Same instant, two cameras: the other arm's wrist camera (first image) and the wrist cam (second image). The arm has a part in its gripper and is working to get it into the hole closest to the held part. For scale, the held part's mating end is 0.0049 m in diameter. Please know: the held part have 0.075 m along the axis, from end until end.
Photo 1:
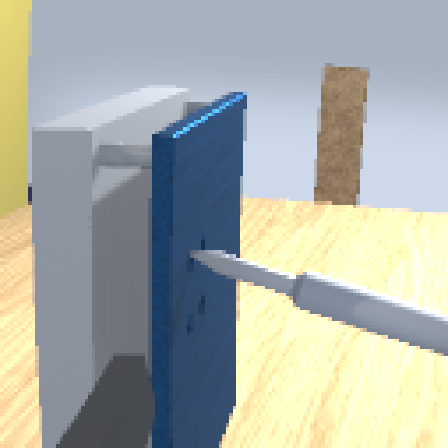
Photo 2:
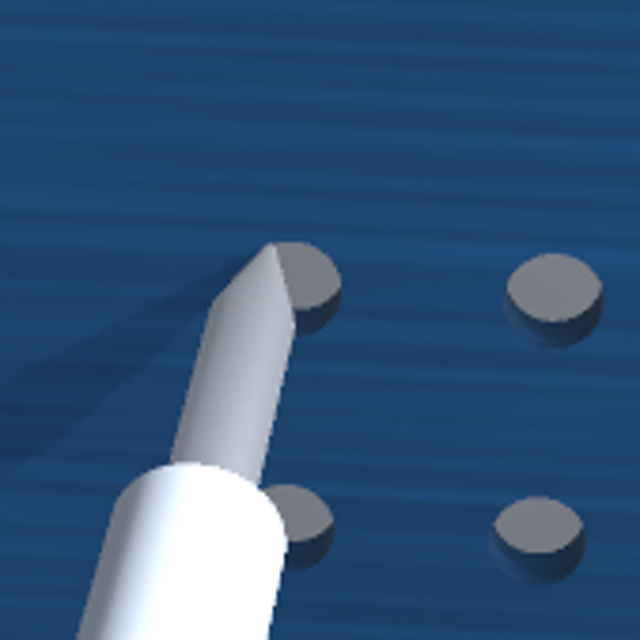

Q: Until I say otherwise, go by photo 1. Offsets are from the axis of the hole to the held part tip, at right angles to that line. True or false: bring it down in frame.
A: True
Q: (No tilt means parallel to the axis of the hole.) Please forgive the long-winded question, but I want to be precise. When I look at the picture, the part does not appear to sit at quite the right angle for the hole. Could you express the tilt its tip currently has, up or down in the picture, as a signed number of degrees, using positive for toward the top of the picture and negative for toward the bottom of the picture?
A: +14°
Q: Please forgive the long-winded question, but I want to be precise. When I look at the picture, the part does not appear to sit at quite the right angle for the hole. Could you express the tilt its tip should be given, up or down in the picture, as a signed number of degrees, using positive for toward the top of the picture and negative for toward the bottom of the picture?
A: -14°
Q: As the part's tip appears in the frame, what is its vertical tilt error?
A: Tip tilted up
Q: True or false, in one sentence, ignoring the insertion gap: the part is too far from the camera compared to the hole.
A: False, it is not too far from the camera.
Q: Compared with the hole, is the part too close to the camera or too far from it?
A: Too close
